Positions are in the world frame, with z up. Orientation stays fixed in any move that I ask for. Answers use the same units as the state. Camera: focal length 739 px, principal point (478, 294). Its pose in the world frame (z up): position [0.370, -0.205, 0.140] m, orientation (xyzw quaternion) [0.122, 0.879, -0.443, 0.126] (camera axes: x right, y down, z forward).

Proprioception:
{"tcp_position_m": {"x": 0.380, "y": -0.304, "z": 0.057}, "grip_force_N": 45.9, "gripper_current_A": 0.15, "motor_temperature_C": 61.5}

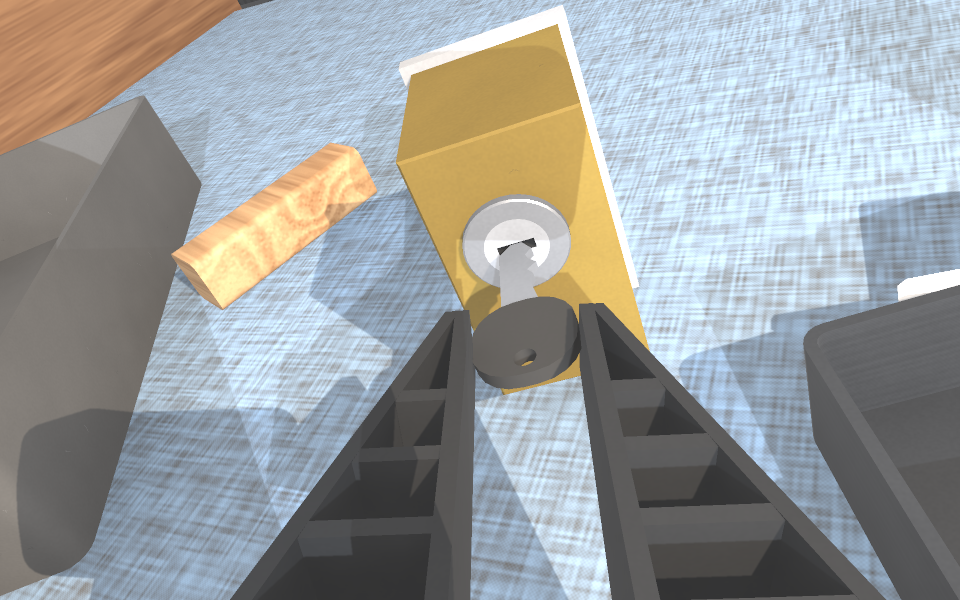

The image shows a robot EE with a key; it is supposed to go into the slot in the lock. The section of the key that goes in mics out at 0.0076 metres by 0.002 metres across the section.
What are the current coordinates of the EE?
{"x": 0.380, "y": -0.304, "z": 0.057}
